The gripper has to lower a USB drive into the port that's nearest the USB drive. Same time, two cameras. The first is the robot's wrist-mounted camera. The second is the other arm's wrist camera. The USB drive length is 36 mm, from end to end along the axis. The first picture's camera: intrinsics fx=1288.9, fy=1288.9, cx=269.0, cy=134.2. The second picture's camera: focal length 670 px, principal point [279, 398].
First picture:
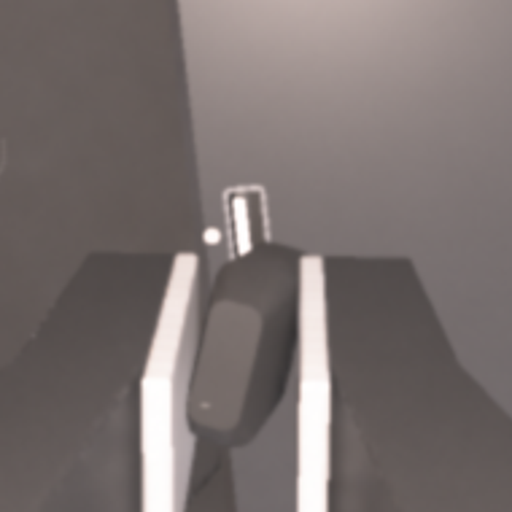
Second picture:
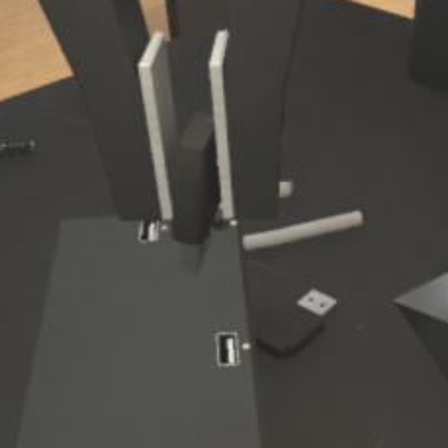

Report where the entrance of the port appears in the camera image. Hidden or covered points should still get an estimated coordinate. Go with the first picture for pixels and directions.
[248, 232]
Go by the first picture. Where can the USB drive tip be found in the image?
[283, 307]
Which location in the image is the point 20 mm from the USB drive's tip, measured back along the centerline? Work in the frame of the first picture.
[254, 336]
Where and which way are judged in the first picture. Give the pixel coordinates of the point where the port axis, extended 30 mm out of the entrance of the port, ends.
[237, 297]
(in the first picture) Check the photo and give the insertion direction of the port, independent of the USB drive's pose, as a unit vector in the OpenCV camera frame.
[0.03, -0.19, 0.98]
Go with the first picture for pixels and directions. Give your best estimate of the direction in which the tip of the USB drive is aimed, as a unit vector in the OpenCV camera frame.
[0.17, -0.02, 0.99]
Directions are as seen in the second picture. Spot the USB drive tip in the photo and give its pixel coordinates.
[196, 256]
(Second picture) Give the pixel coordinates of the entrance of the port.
[227, 348]
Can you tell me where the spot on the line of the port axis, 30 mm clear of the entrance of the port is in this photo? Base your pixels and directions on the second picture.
[218, 259]
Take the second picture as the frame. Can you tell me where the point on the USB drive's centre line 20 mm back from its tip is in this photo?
[197, 191]
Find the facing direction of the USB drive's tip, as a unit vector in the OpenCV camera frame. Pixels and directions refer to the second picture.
[-0.12, 0.54, 0.83]
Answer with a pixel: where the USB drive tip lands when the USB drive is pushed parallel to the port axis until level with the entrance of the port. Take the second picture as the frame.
[207, 346]
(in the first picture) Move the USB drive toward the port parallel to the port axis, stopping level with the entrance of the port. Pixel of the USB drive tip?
[287, 240]
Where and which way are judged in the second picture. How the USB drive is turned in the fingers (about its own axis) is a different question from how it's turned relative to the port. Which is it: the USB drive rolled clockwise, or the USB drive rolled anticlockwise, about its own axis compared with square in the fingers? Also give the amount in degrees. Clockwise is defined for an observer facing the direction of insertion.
13.1° clockwise
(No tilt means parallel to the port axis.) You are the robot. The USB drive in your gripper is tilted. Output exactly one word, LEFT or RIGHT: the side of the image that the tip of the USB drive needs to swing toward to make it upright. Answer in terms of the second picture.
RIGHT
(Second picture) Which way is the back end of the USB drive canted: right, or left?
It's canted right.
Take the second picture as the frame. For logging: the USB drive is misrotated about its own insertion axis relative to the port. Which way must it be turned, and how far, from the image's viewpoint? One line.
counterclockwise 18.9 degrees
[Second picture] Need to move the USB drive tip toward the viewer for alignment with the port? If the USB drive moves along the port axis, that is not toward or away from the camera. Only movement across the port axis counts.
Yes
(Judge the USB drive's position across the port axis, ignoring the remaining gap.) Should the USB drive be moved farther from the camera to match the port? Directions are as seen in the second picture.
No
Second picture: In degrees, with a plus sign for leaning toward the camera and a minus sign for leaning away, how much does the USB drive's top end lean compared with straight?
+10.6°
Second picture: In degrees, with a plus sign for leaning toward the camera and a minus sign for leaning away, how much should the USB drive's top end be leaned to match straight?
-10.6°
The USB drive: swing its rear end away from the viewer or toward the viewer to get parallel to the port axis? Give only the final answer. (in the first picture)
Away
